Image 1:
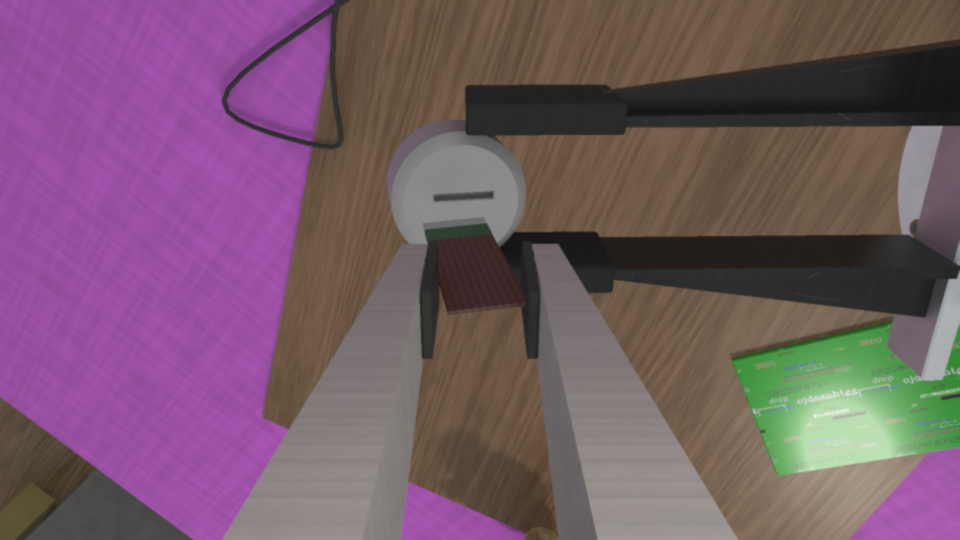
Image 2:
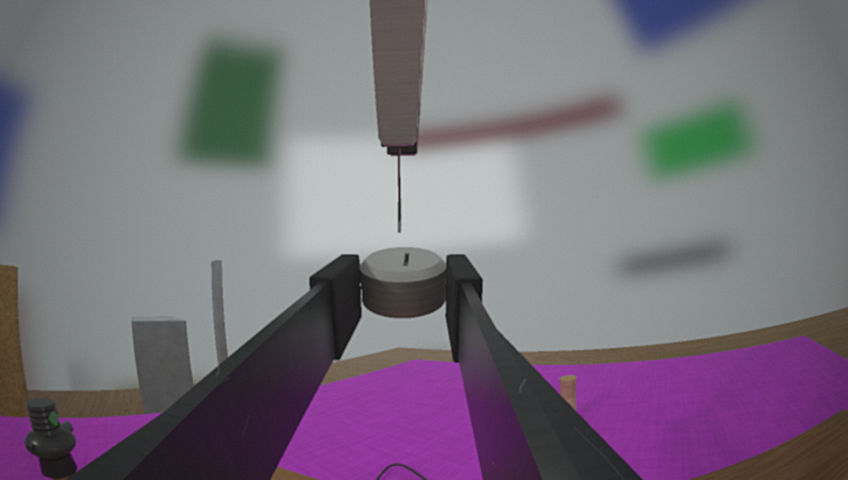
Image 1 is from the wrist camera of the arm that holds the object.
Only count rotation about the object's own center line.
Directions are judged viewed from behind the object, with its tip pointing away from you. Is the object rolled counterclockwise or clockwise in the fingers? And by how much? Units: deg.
Counterclockwise, 2.7 deg
